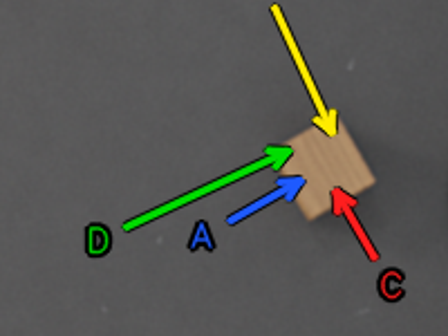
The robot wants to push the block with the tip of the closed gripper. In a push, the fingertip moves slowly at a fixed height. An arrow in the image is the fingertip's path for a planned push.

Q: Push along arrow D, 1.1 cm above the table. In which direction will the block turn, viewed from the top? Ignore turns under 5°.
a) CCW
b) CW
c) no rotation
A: b

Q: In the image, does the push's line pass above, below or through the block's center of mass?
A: Above it

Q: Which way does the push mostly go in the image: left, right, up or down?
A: right

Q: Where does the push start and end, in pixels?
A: From (126, 227) to (288, 151)
